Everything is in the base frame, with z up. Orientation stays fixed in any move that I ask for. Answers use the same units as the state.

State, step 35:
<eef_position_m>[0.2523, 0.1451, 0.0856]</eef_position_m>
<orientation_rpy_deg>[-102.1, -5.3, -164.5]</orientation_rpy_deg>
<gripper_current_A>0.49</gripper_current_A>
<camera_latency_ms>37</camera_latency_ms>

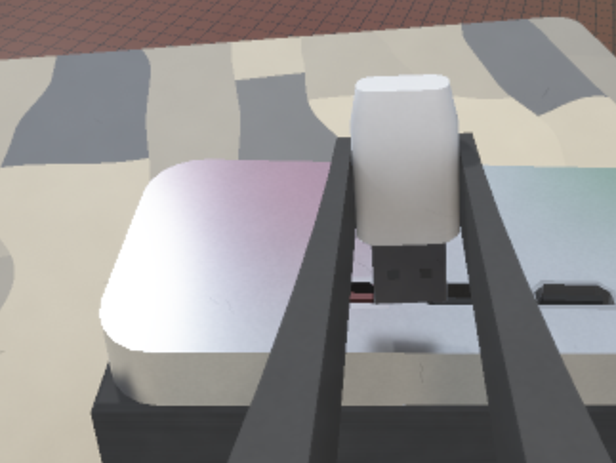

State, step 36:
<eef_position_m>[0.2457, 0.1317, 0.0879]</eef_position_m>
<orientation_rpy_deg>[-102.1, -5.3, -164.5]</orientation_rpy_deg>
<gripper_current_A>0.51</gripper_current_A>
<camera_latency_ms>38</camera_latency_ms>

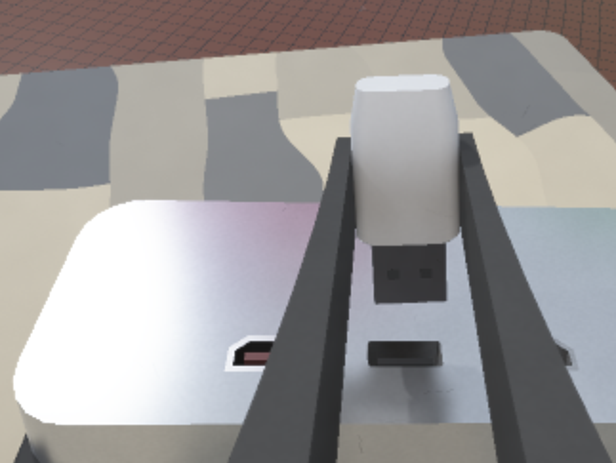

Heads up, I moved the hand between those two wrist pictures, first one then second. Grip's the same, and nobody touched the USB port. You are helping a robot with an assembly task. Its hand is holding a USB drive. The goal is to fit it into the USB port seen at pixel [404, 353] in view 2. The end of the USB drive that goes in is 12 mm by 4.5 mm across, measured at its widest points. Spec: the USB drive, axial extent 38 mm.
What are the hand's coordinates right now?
[0.2457, 0.1317, 0.0879]

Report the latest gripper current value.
0.51 A

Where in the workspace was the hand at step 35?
[0.2523, 0.1451, 0.0856]
